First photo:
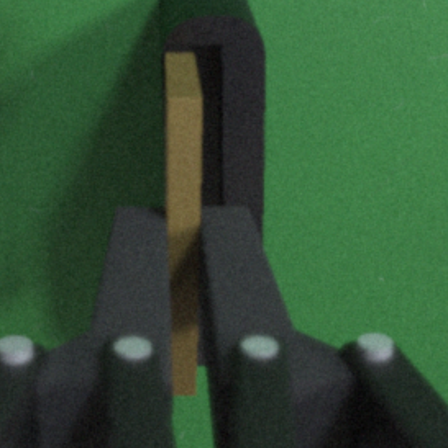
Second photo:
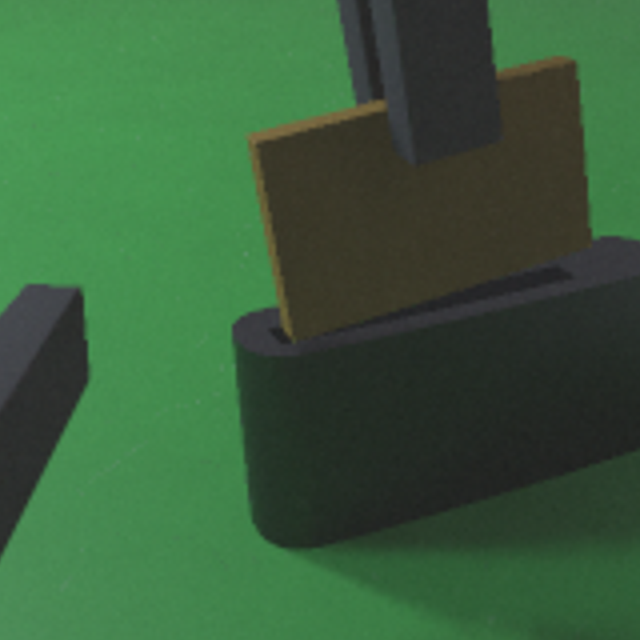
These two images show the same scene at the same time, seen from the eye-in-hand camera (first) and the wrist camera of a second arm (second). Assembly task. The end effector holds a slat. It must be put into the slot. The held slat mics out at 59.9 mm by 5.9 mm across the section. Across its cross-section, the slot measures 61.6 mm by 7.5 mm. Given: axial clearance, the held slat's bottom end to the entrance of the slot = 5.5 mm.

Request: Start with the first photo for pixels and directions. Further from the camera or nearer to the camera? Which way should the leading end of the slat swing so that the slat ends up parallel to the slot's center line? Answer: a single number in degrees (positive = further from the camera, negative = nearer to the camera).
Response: -6
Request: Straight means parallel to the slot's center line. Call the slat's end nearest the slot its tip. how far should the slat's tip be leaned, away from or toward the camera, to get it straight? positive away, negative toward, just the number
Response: -6°
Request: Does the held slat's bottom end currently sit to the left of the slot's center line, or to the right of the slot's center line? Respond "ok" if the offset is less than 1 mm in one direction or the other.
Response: left
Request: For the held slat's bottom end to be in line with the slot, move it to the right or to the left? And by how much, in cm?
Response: right, 0.65 cm
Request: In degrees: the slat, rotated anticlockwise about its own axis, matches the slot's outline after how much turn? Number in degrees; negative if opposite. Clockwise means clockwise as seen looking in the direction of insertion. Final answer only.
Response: 2
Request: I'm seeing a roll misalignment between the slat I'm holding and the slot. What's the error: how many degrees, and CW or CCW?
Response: 2° CW
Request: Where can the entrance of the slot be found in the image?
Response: (206, 175)
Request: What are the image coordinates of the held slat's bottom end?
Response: (178, 187)
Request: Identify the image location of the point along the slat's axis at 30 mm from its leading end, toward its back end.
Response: (182, 243)
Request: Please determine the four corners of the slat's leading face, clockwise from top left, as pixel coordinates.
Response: (165, 53), (193, 53), (190, 308), (164, 308)
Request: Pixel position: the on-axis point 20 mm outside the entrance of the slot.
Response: (212, 219)
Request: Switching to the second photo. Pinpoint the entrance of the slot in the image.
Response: (429, 303)
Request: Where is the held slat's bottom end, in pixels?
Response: (443, 287)
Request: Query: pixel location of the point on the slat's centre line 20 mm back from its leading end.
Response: (430, 185)
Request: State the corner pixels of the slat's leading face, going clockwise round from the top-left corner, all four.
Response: (283, 329), (576, 237), (592, 247), (293, 343)
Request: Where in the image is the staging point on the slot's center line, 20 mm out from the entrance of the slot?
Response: (426, 202)
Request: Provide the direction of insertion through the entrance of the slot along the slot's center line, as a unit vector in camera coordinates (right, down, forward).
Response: [0.04, 0.96, 0.28]
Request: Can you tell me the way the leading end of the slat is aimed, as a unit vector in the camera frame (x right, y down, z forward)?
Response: [0.14, 0.93, 0.33]
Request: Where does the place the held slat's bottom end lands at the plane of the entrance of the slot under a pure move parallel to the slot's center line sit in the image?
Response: (444, 315)
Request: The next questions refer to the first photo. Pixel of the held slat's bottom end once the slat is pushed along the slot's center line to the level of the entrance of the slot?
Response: (177, 176)
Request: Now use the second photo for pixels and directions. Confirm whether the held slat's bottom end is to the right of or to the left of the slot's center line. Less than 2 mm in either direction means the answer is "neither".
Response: right
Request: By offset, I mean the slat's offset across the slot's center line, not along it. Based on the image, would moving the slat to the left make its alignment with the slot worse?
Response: No
